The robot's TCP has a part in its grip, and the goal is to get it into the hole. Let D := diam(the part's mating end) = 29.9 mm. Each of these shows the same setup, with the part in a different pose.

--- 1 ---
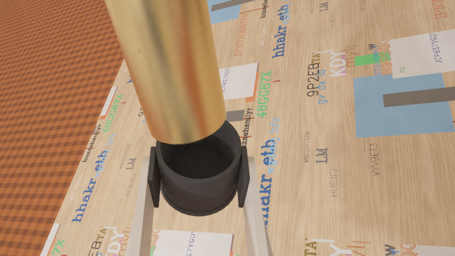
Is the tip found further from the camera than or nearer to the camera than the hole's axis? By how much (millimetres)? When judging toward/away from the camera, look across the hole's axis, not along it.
further, 4 mm

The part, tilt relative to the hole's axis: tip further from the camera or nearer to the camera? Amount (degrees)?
nearer, 19 deg
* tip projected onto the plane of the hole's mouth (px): (188, 137)
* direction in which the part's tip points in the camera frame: [0.19, 0.78, 0.60]
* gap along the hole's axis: 10 mm

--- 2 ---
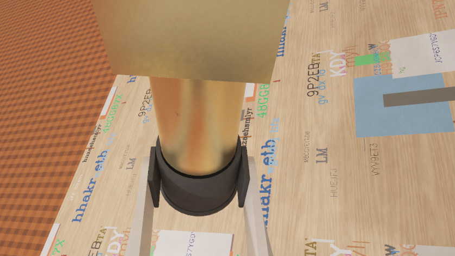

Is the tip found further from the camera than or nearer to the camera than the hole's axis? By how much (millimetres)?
0 mm

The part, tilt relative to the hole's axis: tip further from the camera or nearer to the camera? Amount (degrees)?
0 deg
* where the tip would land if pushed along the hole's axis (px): (198, 145)
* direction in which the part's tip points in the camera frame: [0.00, 0.55, 0.84]
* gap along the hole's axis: 0 mm

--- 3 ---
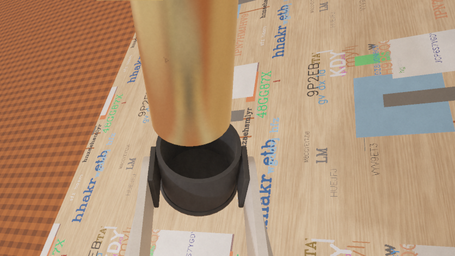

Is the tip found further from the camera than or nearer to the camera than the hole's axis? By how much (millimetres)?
further, 4 mm

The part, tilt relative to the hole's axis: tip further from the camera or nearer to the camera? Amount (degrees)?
nearer, 8 deg
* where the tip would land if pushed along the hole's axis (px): (191, 136)
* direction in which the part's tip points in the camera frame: [0.03, 0.66, 0.75]
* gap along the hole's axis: 11 mm
